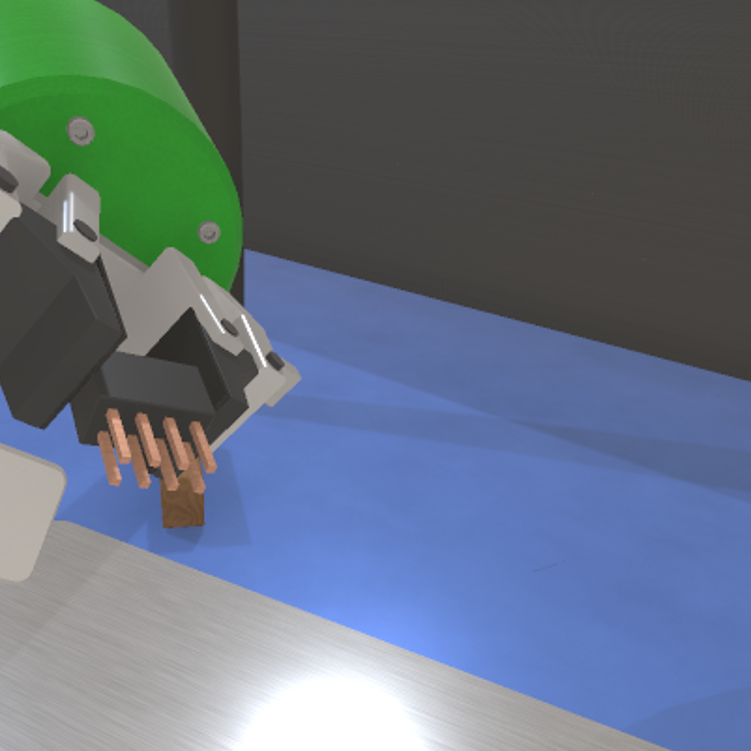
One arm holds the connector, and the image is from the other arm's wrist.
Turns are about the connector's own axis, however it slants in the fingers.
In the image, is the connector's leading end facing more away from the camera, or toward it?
Toward
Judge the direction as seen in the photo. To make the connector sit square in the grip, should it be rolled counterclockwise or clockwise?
Clockwise
